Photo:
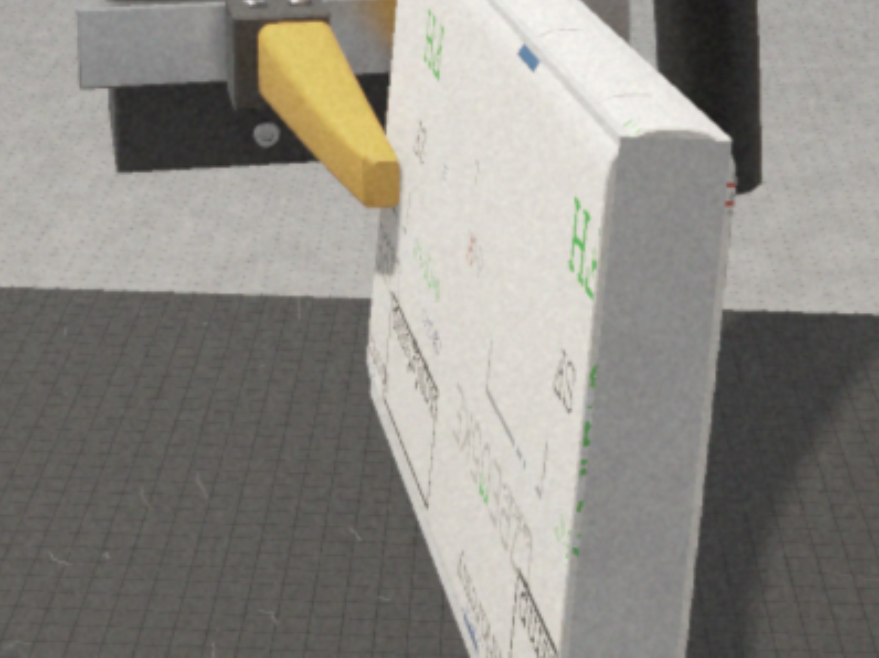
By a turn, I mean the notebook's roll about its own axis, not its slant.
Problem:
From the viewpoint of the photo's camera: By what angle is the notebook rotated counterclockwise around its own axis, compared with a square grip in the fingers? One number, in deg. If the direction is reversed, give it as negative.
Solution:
-5
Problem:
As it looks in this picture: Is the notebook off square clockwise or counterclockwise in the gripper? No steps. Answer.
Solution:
clockwise
